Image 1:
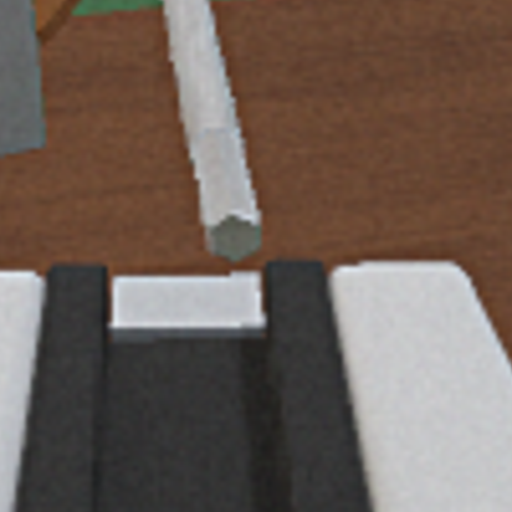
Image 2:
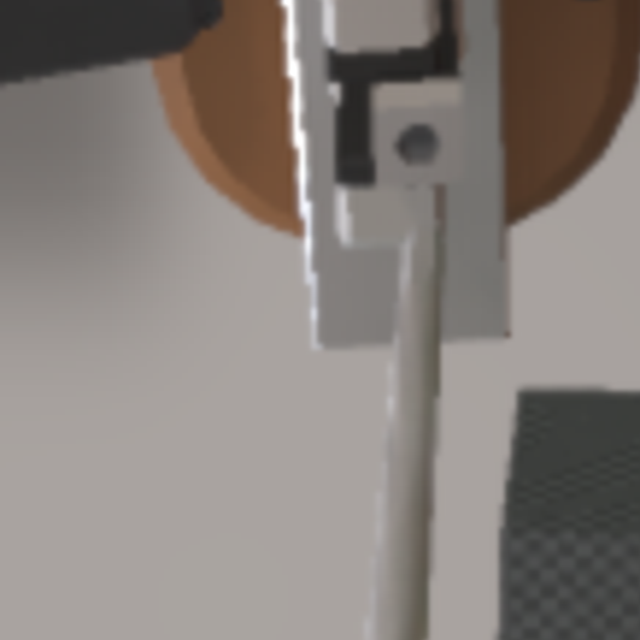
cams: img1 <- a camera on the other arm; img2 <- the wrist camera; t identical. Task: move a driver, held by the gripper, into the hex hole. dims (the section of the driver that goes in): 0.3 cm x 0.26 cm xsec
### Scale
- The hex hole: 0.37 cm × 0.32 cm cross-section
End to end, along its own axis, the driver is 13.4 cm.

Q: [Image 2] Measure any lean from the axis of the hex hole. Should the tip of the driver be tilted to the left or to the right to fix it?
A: The tip should be tilted to the left.
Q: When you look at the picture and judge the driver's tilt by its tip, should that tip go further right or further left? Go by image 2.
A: The tip should go further left.
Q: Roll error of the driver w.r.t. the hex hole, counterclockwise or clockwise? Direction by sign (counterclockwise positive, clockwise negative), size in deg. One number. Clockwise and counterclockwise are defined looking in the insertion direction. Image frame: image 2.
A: -3
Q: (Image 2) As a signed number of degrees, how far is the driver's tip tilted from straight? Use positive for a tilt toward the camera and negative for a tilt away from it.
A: -3°
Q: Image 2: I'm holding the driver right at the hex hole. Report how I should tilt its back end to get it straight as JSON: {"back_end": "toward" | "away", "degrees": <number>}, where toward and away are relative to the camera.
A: {"back_end": "away", "degrees": 3}
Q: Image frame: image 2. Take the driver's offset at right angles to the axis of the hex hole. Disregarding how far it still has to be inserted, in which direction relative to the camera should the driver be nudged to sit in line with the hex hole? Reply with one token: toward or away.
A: toward
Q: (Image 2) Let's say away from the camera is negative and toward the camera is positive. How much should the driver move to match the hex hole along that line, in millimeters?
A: +2.4 mm
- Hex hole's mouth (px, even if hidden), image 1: x=187, y=347
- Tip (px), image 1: x=234, y=238
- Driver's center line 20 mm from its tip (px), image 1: x=202, y=83
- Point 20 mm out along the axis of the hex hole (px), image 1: x=183, y=168
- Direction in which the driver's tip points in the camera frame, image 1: [0.04, 0.23, -0.97]
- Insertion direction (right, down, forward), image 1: [-0.02, 0.19, -0.98]
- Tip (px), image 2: x=424, y=243
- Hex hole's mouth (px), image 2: x=418, y=145
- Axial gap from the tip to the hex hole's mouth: 11.3 mm
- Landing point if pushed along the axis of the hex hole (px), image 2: x=422, y=176
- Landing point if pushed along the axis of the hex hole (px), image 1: x=244, y=350
